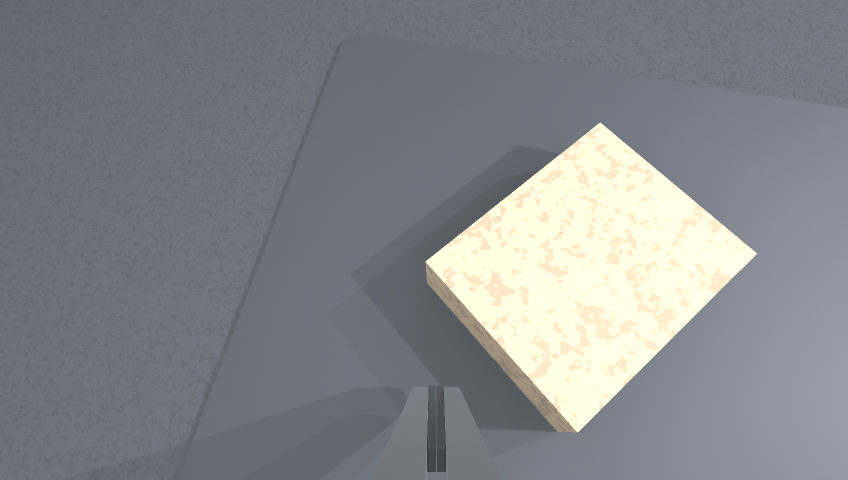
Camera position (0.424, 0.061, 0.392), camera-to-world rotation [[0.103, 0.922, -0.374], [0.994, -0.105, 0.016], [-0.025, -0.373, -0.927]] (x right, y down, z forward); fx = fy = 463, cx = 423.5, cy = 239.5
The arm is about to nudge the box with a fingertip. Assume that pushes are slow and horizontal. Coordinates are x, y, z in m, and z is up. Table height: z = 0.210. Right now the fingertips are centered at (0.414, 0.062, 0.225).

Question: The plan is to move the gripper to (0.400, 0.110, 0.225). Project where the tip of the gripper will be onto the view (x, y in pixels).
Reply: (565, 337)

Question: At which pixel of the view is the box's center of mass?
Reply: (579, 269)

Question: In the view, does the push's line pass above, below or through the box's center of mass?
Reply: Below it

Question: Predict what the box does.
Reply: It slides, and turns counterclockwise by about 15° (seen from above).

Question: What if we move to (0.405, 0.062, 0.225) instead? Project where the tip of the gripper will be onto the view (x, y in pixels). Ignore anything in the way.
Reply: (433, 367)

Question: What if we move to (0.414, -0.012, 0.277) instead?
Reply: (123, 416)

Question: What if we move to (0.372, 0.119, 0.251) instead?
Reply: (594, 235)
